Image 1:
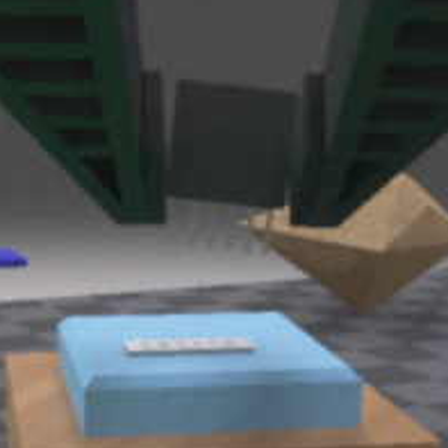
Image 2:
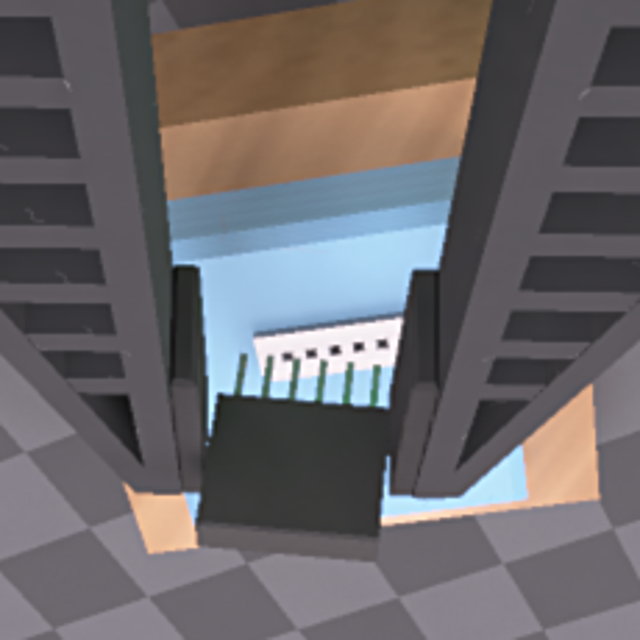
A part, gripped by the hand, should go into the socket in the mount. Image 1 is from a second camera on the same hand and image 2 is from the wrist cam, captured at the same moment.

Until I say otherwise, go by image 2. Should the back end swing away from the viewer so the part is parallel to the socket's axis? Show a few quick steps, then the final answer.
If it were straight, the part would be seen about 41° from end-on
It's seen about 46° from end-on
Its back end leans 46 - 41 = 5° away from the viewer, so its tip points toward the viewer
=> No
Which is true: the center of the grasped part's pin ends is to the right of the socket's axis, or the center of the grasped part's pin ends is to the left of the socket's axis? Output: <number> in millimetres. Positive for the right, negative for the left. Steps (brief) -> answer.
Tip at [310, 361], socket at [346, 349]
Gap along the axis ≈ 16.3 mm
Pushed straight in, it lands at [310, 252]
Its miss has a component of 34.9 px to the left
Scale that way ≈ 9.69 px/mm
Offset = 34.9 / 9.69 = 3.6 mm
=> -3.6
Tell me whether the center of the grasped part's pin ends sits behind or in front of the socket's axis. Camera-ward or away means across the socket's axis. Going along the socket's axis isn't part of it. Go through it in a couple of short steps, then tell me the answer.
Image 2: tip at [310, 361], socket at [346, 349]
Image 1: tip at [219, 249], socket at [188, 344]
Let g be the gap along the axis, d the offset away from image 2's camera, and s the offset to the right in image 2
s ≈ -3.6 mm
In image 2 it looks 1.0 mm out along the axis: 0.66 g + 0.75 d + 0.01 s = 1.0
In image 1 it looks 13.1 mm out along the axis: 0.98 g + 0.22 d - 0.01 s = 13.1
Solving: g = 16.2 mm, d = -12.9 mm
=> In front
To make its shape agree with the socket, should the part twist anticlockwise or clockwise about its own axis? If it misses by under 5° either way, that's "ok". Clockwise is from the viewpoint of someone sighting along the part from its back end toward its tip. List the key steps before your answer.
Across its tip, its midline runs from [240, 355] to [381, 367]
Matched to the socket, that would run from [241, 365] to [380, 357]
So it's rolled about 11° clockwise
=> Anticlockwise
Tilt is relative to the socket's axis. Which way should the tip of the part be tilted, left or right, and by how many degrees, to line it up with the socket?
Left, 6 degrees
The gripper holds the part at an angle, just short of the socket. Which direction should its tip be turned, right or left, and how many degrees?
Left, 6 degrees
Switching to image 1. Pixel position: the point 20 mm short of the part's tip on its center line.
[236, 101]
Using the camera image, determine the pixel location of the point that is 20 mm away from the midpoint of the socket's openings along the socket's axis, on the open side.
[190, 211]
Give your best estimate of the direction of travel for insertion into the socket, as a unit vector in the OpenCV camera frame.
[-0.02, 0.97, 0.23]
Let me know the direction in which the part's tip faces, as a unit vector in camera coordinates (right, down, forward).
[-0.11, 0.98, 0.15]
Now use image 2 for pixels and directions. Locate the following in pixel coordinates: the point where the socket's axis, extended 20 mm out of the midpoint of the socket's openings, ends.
[349, 484]
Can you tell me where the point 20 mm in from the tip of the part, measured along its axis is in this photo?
[288, 525]
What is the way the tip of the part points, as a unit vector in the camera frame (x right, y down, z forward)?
[0.11, -0.83, 0.55]
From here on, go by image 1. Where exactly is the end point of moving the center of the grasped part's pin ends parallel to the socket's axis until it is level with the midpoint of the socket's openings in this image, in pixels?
[217, 364]
